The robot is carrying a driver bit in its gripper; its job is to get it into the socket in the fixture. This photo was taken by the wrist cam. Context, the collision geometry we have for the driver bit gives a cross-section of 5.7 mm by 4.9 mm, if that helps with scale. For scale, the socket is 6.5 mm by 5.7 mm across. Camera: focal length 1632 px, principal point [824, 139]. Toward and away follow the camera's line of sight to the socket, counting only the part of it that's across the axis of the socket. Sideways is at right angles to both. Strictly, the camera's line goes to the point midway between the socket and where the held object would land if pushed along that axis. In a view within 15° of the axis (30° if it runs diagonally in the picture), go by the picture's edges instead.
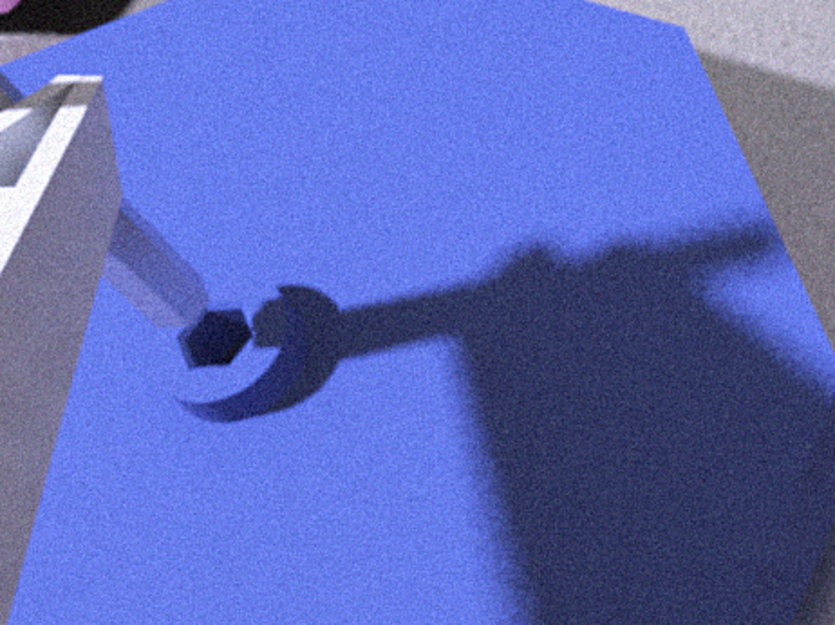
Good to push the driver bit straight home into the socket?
Yes. It's lined up and straight, so push it straight in.
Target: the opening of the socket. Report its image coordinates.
[216, 334]
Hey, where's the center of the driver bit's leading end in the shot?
[181, 303]
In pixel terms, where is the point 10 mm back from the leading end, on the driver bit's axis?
[127, 251]
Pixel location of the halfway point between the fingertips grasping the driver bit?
[31, 136]
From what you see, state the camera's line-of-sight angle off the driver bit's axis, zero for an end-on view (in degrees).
38
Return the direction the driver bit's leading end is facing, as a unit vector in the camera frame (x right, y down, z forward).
[0.12, 0.52, 0.84]
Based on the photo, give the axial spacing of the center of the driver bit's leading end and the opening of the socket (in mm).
7
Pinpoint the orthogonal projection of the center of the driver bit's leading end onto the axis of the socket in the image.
[182, 301]
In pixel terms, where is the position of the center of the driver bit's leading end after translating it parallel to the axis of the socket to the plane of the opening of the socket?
[216, 336]
